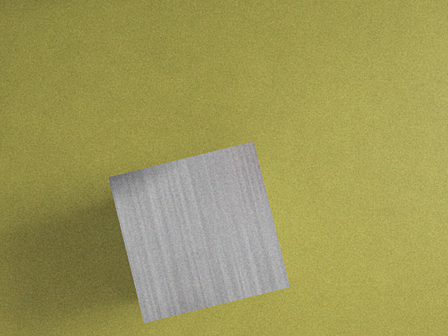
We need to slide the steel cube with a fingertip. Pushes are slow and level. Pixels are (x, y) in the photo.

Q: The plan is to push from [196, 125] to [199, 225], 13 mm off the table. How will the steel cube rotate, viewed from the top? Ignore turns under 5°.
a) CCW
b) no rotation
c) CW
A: b

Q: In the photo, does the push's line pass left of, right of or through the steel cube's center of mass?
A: Through it

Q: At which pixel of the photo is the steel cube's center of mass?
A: [199, 231]
